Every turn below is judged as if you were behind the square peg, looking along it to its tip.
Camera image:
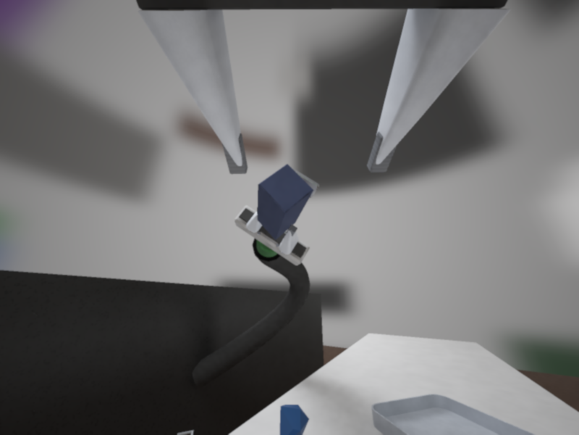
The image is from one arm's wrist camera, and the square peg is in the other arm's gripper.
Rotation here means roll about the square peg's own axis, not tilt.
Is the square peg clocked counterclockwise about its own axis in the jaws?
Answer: yes
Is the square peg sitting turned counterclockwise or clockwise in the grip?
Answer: counterclockwise
